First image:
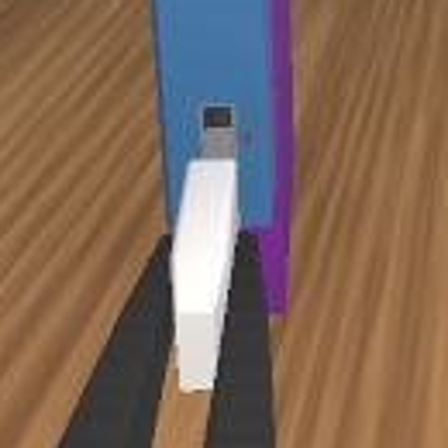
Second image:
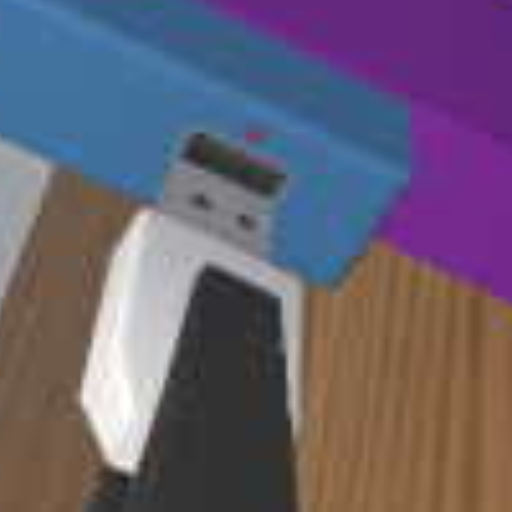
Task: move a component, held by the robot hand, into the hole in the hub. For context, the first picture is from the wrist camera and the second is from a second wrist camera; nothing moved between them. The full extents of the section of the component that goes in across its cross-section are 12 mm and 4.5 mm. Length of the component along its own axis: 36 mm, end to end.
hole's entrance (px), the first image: x=218, y=137
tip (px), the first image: x=221, y=157
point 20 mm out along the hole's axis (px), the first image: x=202, y=222
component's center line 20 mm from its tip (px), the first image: x=209, y=250
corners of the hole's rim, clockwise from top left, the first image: x=202, y=107, x=230, y=106, x=233, y=167, x=206, y=167
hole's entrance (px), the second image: x=232, y=167
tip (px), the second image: x=217, y=194
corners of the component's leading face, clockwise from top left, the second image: x=179, y=156, x=274, y=201, x=254, y=232, x=159, y=187
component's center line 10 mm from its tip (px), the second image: x=209, y=255
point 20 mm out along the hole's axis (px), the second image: x=216, y=292
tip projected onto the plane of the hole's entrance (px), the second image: x=223, y=150
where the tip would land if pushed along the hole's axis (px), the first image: x=226, y=127
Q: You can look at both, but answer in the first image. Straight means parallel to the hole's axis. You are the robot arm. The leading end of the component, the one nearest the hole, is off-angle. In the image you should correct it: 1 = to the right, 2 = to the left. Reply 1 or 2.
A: 1
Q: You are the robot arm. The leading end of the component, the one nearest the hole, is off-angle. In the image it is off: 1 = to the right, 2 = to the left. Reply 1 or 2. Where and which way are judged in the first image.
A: 2
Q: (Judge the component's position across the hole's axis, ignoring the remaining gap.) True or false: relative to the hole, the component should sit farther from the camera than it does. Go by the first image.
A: True
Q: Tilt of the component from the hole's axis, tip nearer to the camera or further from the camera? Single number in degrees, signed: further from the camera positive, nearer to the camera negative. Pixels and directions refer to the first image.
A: 0
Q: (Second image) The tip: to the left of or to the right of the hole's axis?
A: left
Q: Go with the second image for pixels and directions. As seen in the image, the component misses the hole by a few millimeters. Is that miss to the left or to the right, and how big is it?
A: To the left, 1 mm
